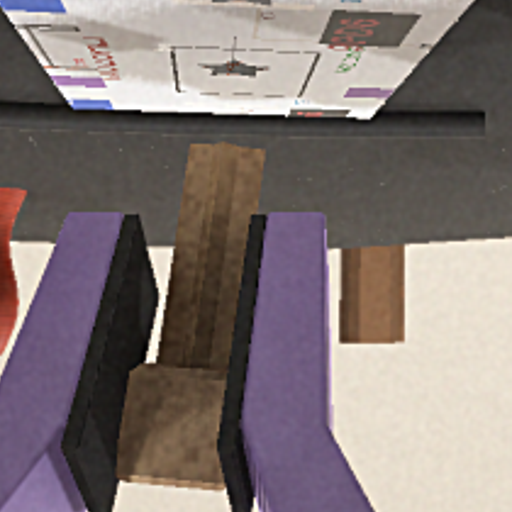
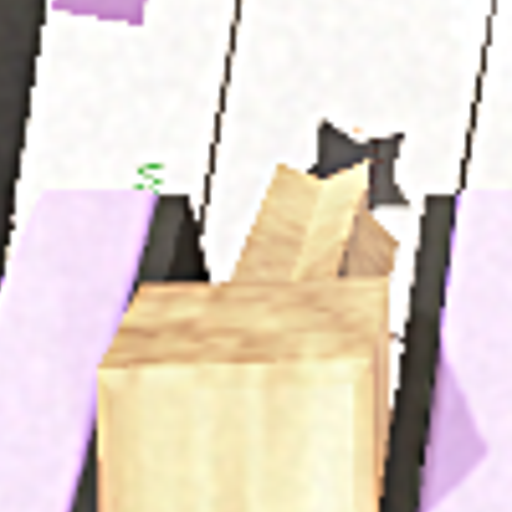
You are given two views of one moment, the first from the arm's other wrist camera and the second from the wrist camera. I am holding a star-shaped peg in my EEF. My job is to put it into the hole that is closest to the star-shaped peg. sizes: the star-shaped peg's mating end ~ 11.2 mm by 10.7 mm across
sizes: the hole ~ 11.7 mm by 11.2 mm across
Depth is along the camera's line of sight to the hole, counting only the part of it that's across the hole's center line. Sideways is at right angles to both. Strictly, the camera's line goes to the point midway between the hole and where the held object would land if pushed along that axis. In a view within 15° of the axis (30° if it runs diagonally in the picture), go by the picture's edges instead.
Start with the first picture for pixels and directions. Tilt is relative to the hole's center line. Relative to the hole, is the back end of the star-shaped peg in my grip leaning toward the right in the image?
No

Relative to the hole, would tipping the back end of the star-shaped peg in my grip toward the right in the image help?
Yes

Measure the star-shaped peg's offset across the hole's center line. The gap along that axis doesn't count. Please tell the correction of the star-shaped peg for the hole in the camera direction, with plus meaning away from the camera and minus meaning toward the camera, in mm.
-0.7 mm

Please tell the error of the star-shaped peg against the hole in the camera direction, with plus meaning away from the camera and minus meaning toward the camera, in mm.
+0.7 mm
